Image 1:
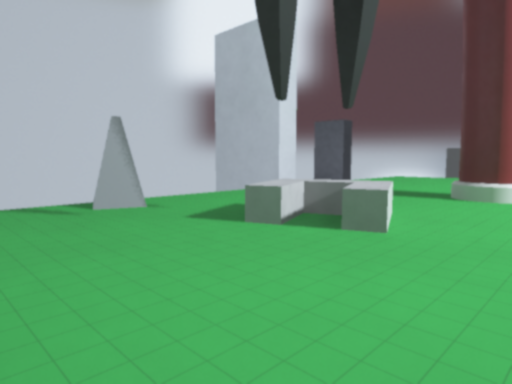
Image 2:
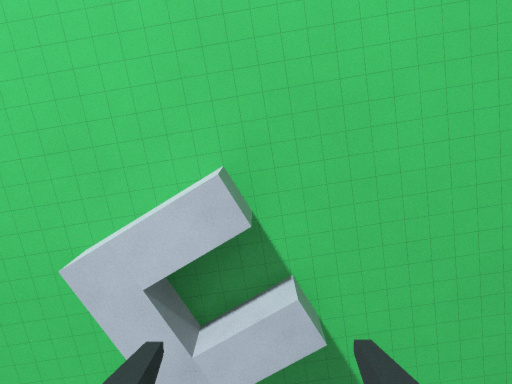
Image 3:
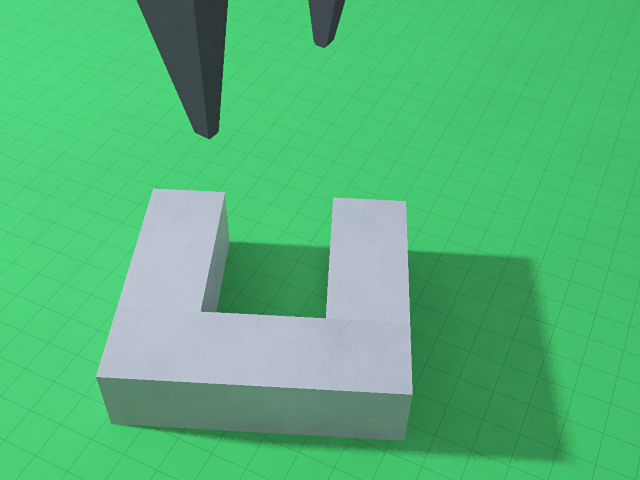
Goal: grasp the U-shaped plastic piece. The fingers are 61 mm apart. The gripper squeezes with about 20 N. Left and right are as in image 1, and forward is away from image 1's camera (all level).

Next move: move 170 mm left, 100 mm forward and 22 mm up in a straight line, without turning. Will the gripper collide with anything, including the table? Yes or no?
No
